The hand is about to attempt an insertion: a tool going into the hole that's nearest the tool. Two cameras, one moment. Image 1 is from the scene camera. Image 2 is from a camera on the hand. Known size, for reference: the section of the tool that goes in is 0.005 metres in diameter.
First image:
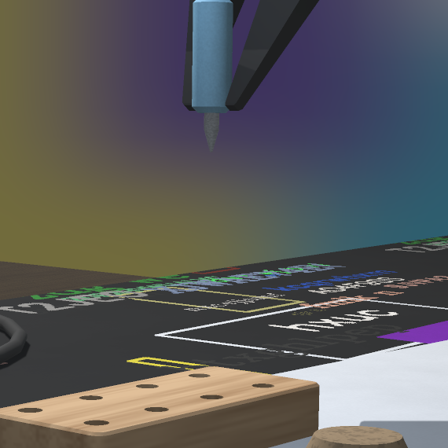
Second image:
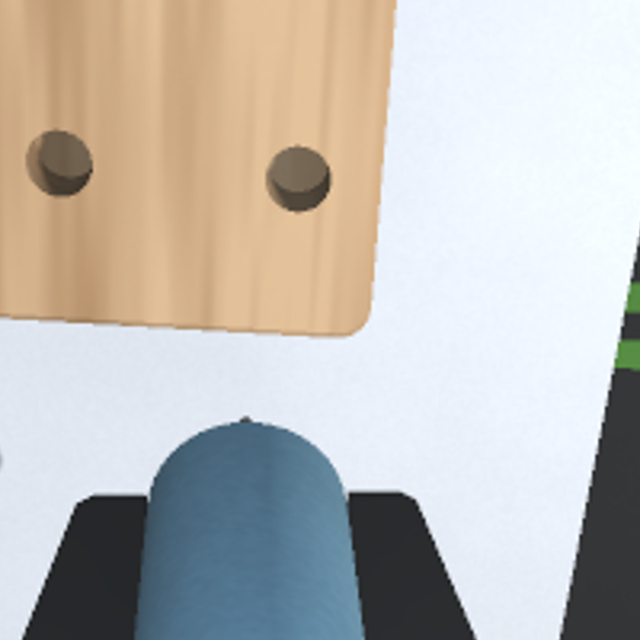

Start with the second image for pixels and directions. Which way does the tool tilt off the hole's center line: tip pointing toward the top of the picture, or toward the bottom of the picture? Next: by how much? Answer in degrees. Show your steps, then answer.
Tip at [245, 421]
20 mm back along its center line: [247, 550]
If it were straight, that would be at [239, 541]
The difference has a component of 9.1 px toward the bottom of the picture
At about 14.2 px/mm, that's 9.1 / 14.2 = 0.6 mm
Its tail end leans asin(0.6 / 20) = 2° that way, so its tip points toward the top of the picture
Answer: up, 2°
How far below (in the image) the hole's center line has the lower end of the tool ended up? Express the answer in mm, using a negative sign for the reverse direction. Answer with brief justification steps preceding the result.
Tip at [245, 421], hole at [298, 179]
Gap along the axis ≈ 75.7 mm
Pushed straight in, it lands at [259, 166]
Its miss has a component of 13.0 px toward the top of the picture
Scale that way ≈ 8.84 px/mm
Offset = 13.0 / 8.84 = 1.5 mm
Answer: -1.5
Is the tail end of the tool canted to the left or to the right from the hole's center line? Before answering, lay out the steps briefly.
Tip at [245, 421]
20 mm back along its center line: [247, 550]
If it were straight, that would be at [239, 541]
The difference has a component of 8.4 px to the right
At about 15.86 px/mm, that's 8.4 / 15.86 = 0.5 mm
Its tail end leans asin(0.5 / 20) = 1° that way, so its tip points to the left
Answer: right
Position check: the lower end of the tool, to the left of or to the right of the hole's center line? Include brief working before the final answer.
Tip at [245, 421], hole at [298, 179]
Gap along the axis ≈ 75.7 mm
Pushed straight in, it lands at [259, 166]
Its miss has a component of 38.3 px to the left
Scale that way ≈ 8.82 px/mm
Offset = 38.3 / 8.82 = 4.3 mm
Answer: left
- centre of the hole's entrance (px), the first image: [199, 375]
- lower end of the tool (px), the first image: [211, 152]
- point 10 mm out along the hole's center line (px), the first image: [199, 346]
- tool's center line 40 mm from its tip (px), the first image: [212, 30]
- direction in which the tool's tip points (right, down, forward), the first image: [-0.01, 1.00, 0.09]
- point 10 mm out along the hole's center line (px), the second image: [298, 202]
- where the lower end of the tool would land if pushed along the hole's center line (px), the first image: [207, 377]
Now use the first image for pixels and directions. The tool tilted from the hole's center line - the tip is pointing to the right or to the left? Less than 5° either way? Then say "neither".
neither
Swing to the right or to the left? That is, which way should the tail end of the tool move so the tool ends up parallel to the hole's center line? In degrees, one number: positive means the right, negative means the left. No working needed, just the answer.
0
